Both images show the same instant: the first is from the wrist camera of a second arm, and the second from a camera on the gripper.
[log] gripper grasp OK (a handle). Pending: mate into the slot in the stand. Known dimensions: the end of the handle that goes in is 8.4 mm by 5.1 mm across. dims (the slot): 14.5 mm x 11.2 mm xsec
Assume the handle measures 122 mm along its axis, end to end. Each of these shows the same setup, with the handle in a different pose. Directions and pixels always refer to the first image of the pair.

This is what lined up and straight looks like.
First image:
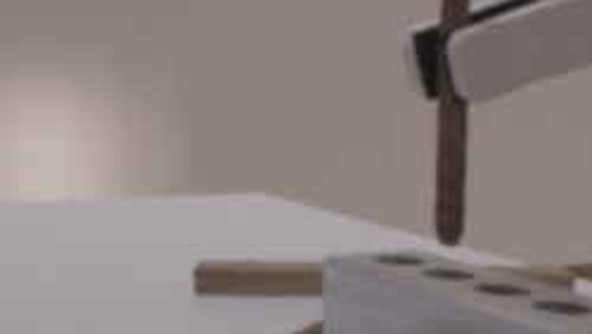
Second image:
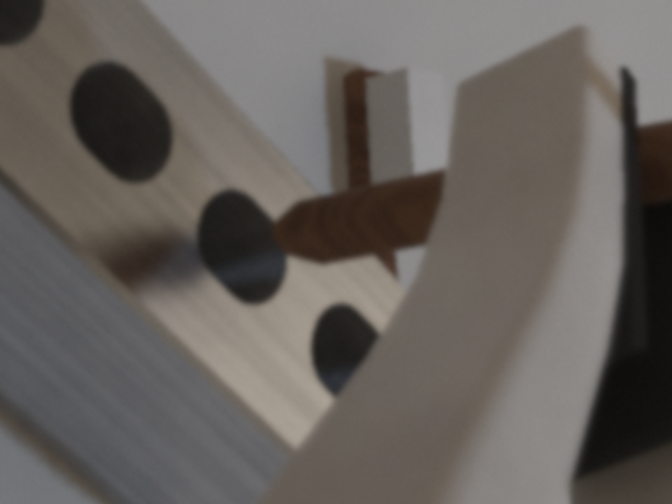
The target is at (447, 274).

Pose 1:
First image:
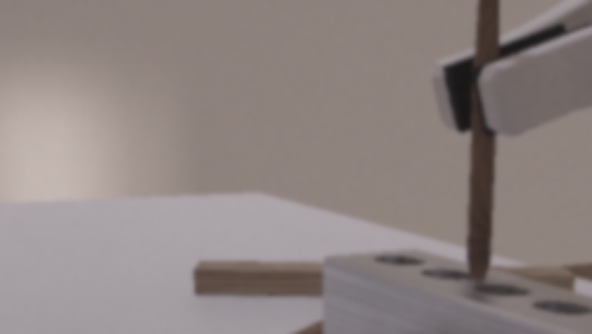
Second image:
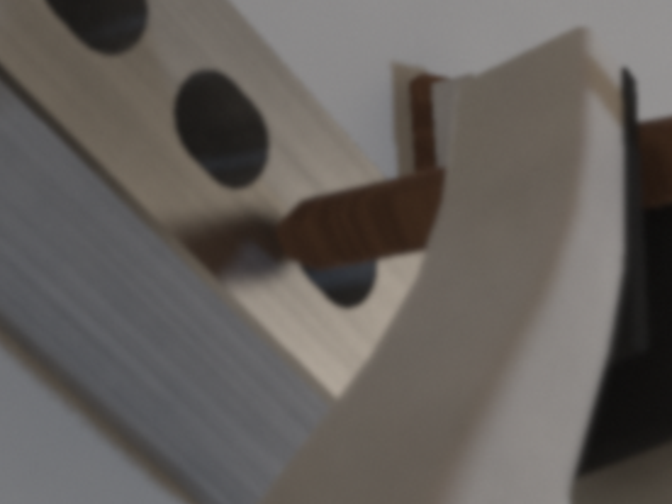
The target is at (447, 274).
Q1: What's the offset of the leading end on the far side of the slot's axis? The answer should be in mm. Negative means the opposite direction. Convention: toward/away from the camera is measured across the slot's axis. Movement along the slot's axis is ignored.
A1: -3.3

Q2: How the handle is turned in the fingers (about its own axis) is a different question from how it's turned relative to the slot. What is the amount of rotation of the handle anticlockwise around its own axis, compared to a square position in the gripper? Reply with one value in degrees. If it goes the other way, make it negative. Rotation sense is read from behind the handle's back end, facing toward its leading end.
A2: -24

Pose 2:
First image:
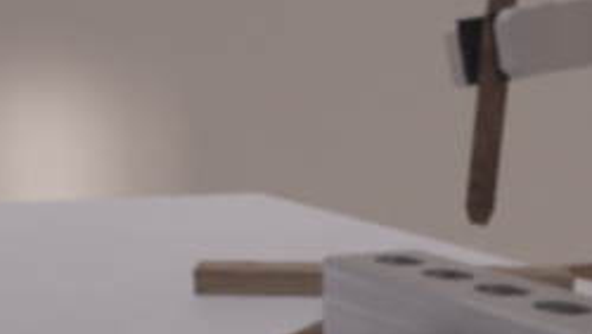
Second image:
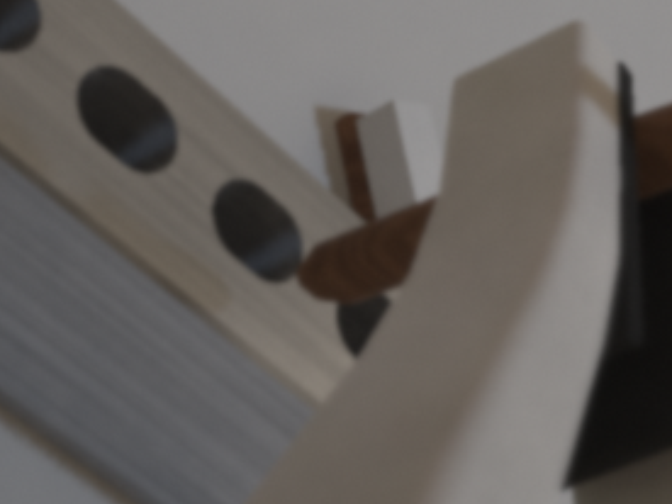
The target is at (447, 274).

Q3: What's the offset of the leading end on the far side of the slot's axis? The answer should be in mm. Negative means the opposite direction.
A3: +8.6

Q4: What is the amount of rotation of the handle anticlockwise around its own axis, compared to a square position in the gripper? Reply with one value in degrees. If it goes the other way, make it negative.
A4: +1

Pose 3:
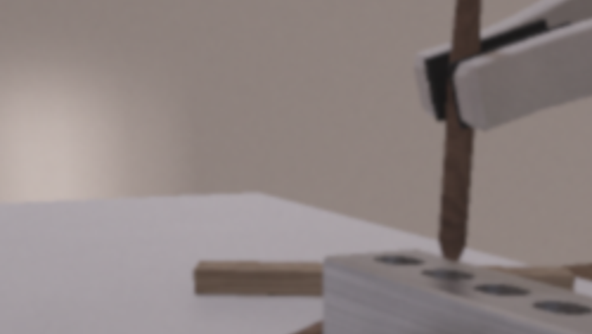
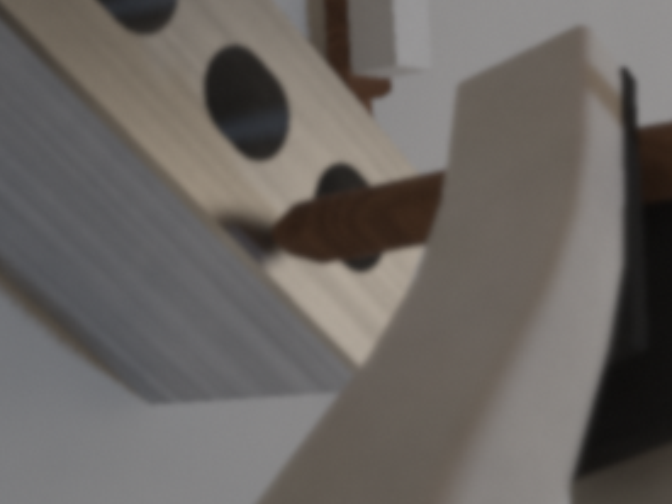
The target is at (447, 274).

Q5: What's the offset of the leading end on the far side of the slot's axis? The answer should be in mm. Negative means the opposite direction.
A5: +15.7

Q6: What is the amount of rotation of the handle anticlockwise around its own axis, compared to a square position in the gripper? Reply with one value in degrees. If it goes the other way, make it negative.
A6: +4

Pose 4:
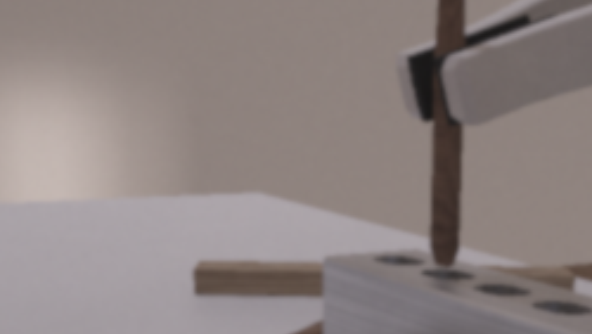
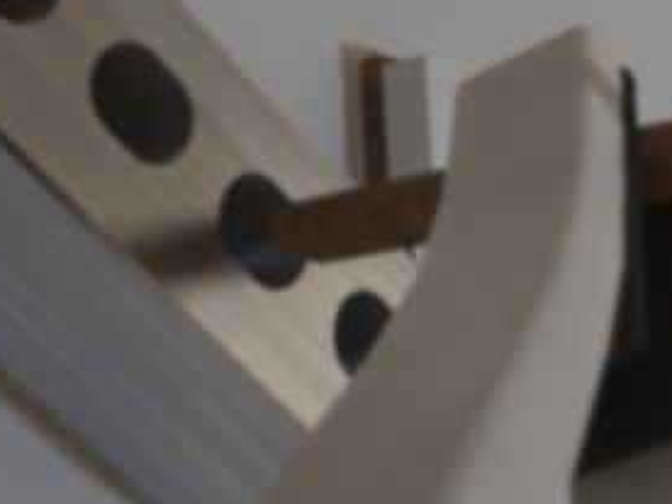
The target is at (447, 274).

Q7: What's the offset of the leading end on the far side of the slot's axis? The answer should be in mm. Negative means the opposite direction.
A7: +1.3

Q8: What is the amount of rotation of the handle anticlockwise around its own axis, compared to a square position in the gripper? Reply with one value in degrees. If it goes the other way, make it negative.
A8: 0

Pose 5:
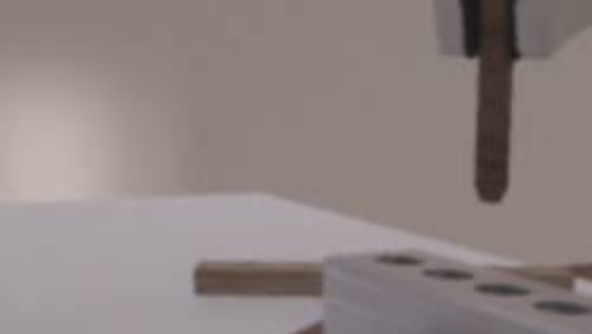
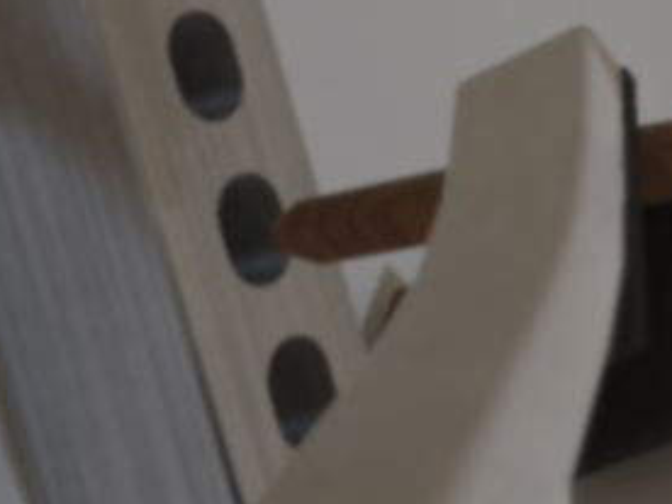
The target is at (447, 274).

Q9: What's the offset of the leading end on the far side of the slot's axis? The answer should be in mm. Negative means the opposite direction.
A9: +6.8

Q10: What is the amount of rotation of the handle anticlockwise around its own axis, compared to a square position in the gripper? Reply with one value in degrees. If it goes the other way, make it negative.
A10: 0
